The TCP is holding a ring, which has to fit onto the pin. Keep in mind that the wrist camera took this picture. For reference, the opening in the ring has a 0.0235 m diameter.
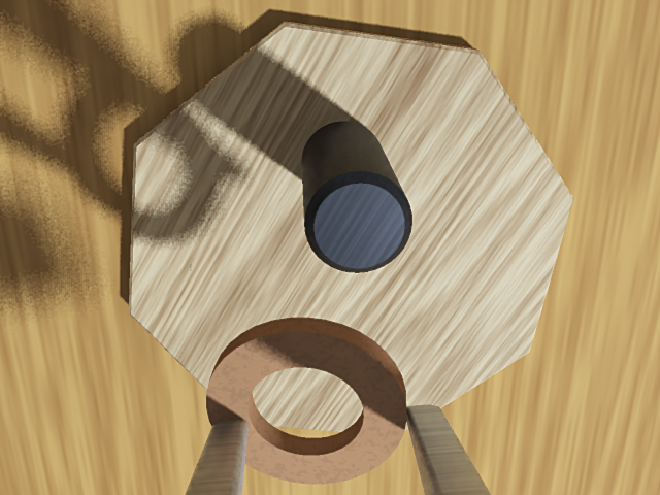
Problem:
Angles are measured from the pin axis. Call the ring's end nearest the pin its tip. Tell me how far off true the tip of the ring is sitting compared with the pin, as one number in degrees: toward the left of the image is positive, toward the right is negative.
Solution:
-8°
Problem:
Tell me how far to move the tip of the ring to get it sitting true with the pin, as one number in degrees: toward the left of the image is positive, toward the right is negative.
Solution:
8°
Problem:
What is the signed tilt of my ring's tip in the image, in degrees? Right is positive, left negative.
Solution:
8°
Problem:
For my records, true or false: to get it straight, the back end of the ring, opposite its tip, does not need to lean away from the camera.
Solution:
True
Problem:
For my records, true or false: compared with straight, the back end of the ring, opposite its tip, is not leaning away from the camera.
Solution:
False
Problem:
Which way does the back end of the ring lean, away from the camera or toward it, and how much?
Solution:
Away from the camera, 6 degrees.
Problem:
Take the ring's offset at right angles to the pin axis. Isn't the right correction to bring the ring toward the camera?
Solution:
Yes
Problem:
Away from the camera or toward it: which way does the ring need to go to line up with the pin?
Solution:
toward
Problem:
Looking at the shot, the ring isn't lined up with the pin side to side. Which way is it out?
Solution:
Left
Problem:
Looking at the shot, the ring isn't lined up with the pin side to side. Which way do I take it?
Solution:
Right
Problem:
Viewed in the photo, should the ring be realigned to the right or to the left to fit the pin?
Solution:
Right
